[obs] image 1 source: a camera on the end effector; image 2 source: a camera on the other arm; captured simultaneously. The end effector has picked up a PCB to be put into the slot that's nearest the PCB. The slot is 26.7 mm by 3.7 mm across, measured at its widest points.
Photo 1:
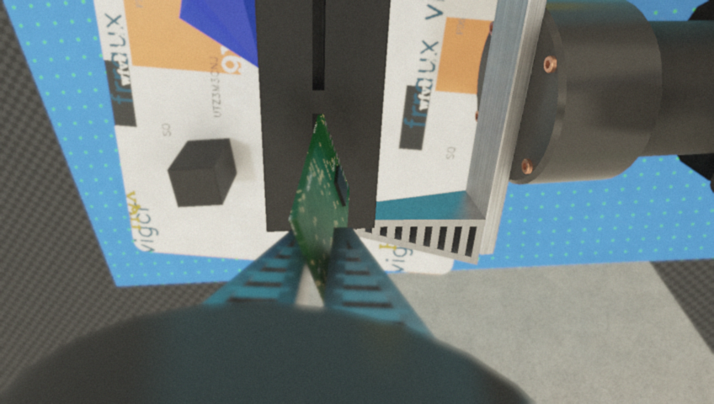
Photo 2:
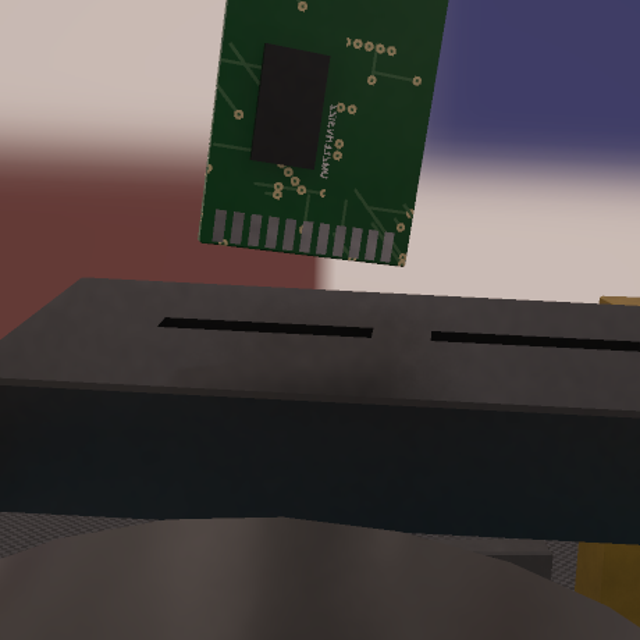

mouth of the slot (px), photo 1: (317, 152)
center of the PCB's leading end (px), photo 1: (334, 152)
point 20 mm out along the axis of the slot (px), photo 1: (322, 183)
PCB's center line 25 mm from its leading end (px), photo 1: (329, 185)
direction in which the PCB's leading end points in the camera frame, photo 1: [0.01, -0.41, 0.91]
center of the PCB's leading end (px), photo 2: (304, 254)
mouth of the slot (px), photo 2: (266, 327)
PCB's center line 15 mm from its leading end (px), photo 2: (323, 125)
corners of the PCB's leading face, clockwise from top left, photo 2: (197, 240), (400, 265), (404, 267), (199, 243)
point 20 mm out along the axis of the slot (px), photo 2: (264, 168)
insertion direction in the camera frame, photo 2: [-0.05, 0.94, 0.34]
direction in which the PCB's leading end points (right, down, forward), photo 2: [-0.17, 0.97, 0.20]
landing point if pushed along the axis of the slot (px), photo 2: (304, 340)
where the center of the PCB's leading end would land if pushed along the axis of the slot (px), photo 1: (330, 137)
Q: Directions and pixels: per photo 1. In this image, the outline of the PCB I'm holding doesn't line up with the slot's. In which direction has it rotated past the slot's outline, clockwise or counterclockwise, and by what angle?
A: Counterclockwise, 20°.
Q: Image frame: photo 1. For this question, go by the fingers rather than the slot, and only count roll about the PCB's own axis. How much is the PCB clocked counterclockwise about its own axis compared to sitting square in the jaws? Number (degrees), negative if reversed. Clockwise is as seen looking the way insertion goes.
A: +20
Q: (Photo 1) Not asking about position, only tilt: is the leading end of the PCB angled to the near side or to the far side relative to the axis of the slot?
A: far side
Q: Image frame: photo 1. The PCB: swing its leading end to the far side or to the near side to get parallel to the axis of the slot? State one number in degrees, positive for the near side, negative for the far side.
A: +8
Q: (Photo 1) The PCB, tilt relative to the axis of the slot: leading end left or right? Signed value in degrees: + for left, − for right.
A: -7
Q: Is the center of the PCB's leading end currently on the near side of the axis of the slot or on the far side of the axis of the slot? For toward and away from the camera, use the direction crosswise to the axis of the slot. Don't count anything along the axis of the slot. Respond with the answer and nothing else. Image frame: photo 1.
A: near side
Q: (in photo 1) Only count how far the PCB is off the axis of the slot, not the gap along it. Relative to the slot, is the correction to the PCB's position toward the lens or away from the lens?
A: Away from the lens
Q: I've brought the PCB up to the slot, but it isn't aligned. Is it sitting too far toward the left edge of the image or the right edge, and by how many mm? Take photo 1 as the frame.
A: The right edge, 4.9 mm
